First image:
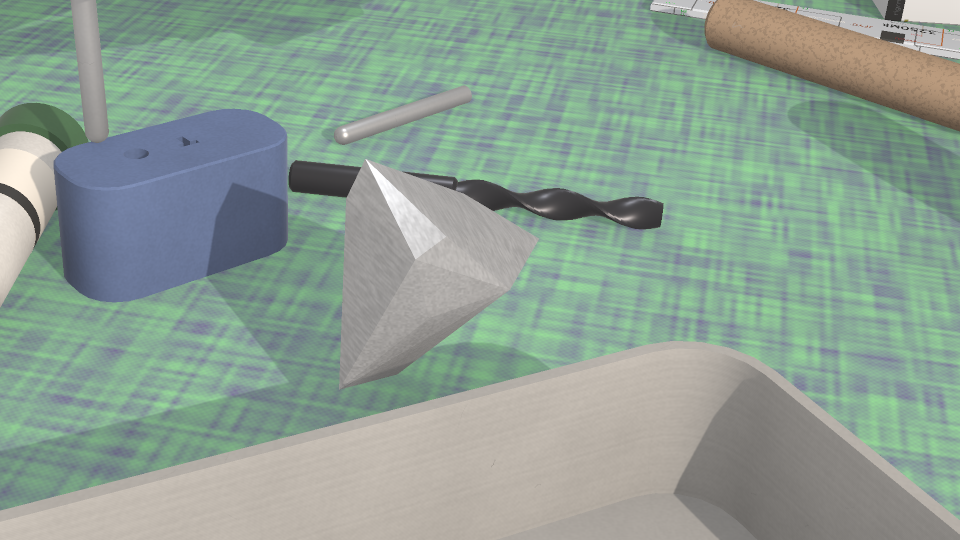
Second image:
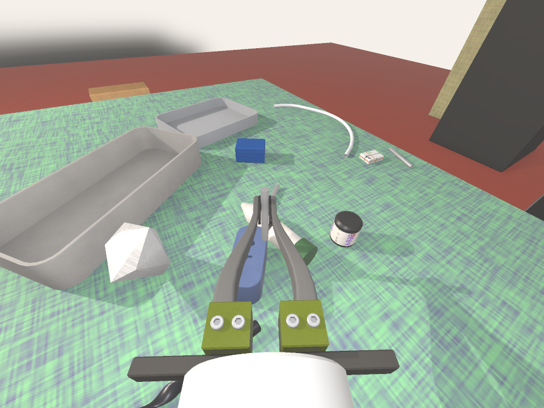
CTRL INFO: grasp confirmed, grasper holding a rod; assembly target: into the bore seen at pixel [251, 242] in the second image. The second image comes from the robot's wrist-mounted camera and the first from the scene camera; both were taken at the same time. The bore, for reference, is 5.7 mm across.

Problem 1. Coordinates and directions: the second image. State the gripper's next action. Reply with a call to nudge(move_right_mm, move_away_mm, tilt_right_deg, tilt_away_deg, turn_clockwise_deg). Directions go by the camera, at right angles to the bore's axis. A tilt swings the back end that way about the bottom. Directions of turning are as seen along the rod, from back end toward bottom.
nudge(-10.8, -2.4, 1, -2, 0)
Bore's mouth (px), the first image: (136, 153)
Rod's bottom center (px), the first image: (97, 141)
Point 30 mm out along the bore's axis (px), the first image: (128, 27)
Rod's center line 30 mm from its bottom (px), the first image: (85, 18)
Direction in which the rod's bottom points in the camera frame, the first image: [-0.05, 0.85, 0.52]
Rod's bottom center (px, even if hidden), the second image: (265, 240)
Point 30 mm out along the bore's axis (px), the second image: (250, 216)
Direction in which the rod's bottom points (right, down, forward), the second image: [-0.02, 0.75, 0.66]
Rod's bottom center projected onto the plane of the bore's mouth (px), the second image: (265, 240)
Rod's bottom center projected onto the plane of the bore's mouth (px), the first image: (98, 142)
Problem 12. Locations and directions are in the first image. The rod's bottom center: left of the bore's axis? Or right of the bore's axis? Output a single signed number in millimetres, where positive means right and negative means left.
-8.3
